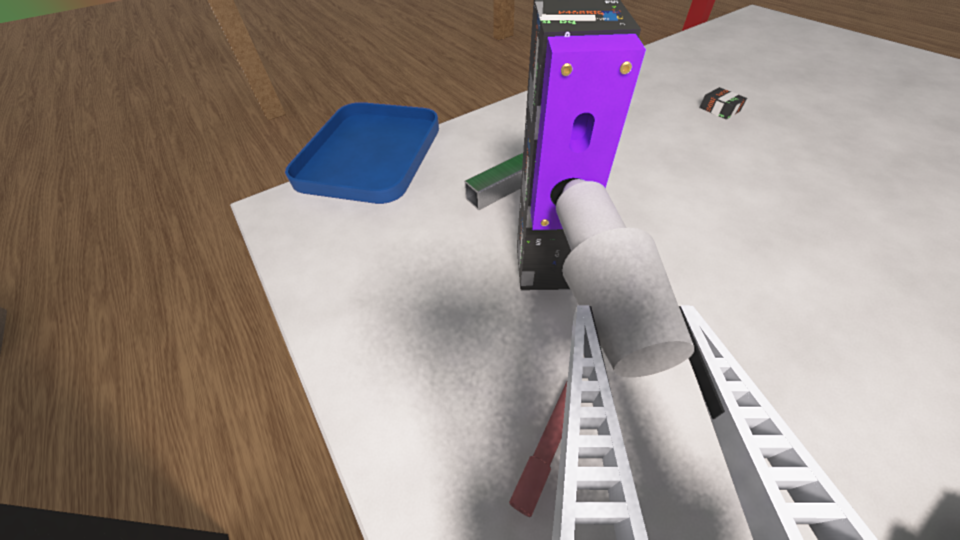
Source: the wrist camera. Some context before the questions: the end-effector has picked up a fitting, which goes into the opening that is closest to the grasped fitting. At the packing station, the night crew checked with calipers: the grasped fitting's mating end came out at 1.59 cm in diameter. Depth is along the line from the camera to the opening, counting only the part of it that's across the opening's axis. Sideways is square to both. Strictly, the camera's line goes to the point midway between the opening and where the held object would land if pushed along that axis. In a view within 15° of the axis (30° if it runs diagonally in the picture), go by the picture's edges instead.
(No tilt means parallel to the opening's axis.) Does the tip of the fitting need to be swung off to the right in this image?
Yes.

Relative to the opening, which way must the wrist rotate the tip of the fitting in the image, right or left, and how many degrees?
Right, 7 degrees

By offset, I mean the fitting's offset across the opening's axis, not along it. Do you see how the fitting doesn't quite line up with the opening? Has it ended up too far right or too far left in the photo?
It's ended up too far right.

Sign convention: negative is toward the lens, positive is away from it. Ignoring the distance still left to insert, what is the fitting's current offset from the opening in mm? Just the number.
-3
